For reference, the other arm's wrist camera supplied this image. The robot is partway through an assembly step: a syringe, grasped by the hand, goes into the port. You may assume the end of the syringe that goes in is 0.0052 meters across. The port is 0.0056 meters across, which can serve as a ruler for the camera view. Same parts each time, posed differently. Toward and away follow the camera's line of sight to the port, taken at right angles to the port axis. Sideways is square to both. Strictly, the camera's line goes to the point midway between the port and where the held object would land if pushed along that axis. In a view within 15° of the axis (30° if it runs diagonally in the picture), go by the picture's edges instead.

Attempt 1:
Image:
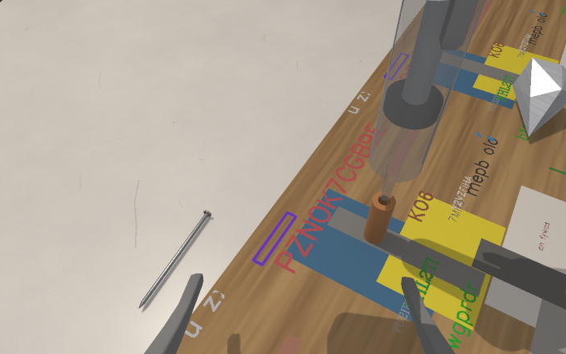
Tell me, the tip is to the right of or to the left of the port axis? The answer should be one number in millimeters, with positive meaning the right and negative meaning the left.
0
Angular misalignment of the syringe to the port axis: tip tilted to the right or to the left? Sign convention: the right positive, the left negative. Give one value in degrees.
0
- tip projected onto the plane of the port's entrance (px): [384, 200]
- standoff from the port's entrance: 3 mm

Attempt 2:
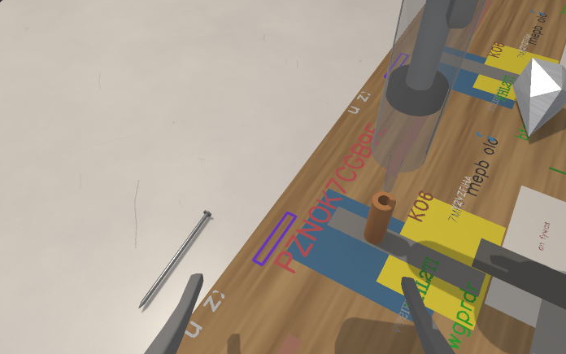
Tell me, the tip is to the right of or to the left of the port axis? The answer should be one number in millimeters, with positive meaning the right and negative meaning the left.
0
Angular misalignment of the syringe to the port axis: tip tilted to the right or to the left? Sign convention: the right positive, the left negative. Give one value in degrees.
0
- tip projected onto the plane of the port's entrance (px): [384, 200]
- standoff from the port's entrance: 8 mm

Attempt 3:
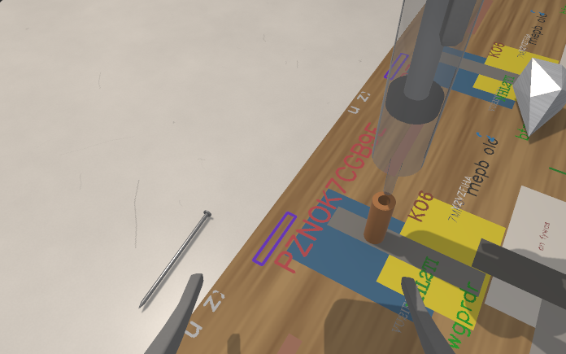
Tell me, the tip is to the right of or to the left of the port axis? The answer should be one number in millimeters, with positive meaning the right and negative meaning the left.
0
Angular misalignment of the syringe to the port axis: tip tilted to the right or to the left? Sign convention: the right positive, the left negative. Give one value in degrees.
0
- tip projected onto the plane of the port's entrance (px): [387, 192]
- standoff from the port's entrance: 1 mm

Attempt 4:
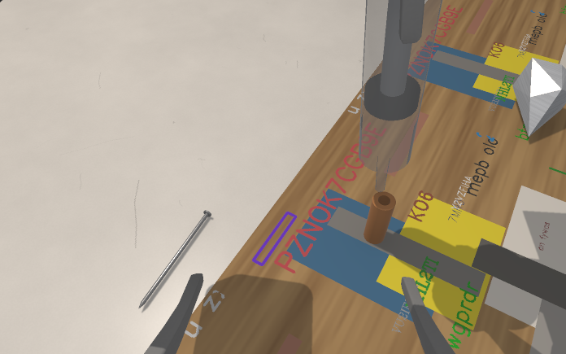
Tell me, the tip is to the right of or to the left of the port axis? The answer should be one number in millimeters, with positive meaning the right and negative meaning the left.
-3
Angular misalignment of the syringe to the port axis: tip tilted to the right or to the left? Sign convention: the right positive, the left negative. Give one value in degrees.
5
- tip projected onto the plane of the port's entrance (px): [379, 190]
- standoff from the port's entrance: 1 mm

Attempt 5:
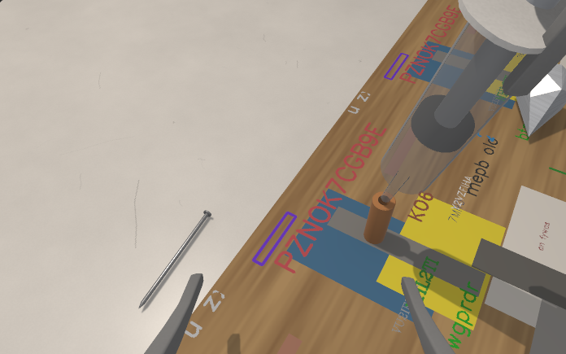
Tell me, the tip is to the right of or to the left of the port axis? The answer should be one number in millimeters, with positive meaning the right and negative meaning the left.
0
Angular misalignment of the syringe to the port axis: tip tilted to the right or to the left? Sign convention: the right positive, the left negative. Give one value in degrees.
-11
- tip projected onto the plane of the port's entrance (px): [384, 202]
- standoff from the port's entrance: 3 mm

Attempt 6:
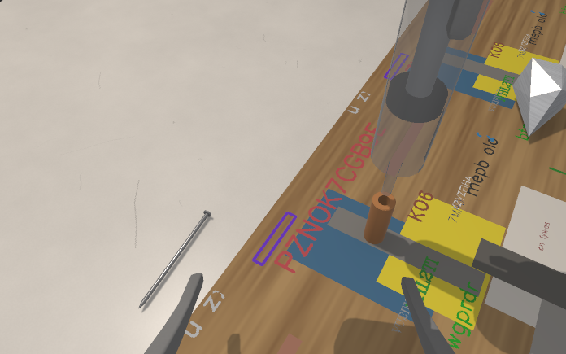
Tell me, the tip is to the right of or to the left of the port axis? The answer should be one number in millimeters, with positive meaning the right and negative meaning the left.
0
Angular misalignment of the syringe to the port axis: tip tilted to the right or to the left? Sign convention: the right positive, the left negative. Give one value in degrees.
-1
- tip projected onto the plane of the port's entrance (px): [384, 200]
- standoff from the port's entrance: 6 mm

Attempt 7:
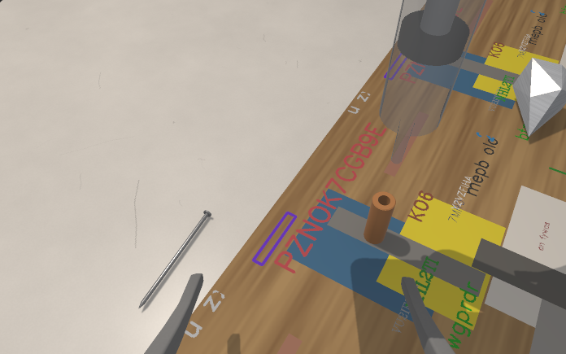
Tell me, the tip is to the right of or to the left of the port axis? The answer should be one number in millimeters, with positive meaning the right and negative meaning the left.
0
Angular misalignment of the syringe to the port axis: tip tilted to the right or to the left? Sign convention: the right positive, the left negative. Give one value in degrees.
0
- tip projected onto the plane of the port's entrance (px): [384, 200]
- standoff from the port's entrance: 27 mm

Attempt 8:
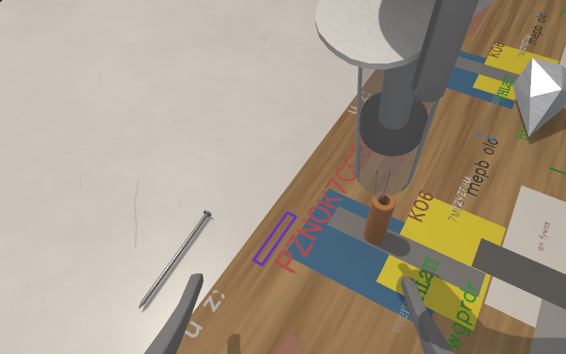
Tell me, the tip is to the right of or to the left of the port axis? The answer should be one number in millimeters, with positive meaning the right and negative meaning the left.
-3
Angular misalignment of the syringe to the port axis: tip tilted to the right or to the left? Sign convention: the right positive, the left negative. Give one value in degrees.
2
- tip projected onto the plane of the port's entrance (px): [374, 213]
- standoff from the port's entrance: 14 mm
